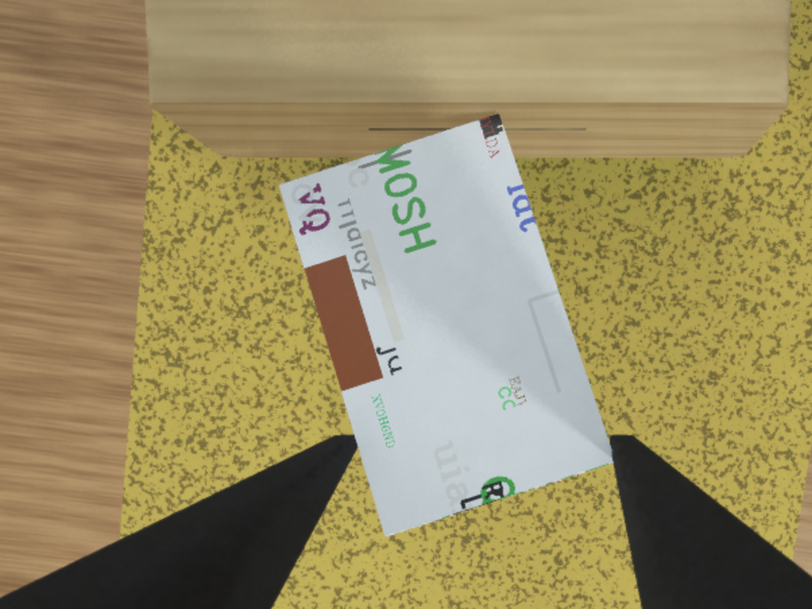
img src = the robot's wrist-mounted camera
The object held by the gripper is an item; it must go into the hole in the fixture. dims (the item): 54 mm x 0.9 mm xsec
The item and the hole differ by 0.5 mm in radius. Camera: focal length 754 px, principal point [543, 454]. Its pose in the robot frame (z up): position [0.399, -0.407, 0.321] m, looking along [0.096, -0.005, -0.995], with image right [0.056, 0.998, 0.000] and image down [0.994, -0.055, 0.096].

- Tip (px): [389, 149]
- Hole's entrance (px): [476, 129]
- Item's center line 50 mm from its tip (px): [452, 349]
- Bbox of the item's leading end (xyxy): [284, 114, 493, 184]
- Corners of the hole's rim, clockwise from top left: [369, 128], [584, 128], [583, 130], [370, 130]
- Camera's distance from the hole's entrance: 20.8 cm
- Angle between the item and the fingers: 66 deg
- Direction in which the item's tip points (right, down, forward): [-0.31, -0.95, 0.09]
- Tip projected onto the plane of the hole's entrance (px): [388, 107]
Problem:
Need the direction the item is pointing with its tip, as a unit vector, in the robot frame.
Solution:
[-0.95, -0.26, -0.18]
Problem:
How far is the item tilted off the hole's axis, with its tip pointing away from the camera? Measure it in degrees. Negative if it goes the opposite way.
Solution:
13
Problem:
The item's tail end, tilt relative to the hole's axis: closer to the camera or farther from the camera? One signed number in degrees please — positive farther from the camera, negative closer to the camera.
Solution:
-13
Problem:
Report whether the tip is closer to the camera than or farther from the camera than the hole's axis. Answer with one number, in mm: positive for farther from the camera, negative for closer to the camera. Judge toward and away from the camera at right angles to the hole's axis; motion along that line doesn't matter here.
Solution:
-12.1
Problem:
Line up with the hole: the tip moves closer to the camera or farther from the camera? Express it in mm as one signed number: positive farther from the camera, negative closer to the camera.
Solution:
12.1
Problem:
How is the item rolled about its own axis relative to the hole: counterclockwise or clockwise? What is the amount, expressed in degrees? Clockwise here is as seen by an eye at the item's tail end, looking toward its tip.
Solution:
0 deg
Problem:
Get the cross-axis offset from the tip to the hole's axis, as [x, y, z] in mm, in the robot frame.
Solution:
[1.1, 19.2, -14.9]
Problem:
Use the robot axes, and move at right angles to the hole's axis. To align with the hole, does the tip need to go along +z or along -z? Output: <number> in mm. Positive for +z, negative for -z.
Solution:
-14.9
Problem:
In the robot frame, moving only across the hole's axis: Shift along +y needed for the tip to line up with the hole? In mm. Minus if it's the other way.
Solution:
19.2
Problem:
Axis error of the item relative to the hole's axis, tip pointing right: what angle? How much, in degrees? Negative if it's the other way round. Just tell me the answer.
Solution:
-16
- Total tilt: 21 deg
